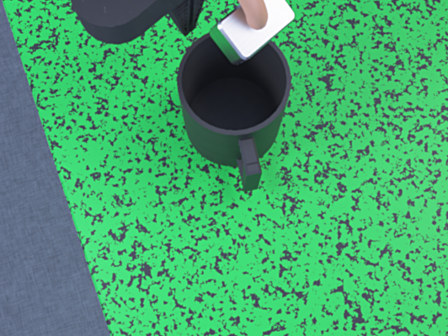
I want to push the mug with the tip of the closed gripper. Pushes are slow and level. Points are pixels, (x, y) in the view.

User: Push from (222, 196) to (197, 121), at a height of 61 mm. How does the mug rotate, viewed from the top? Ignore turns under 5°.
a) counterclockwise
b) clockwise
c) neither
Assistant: b
